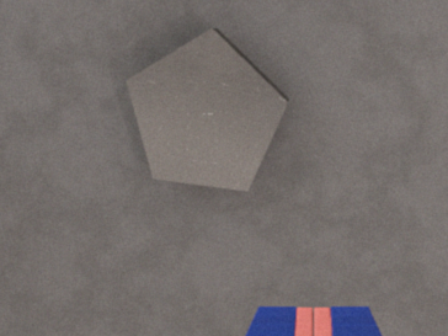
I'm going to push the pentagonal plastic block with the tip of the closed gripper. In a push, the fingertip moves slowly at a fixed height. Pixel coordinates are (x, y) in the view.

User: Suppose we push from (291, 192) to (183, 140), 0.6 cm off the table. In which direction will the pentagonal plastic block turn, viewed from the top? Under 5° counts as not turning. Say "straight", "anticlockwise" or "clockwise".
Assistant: clockwise
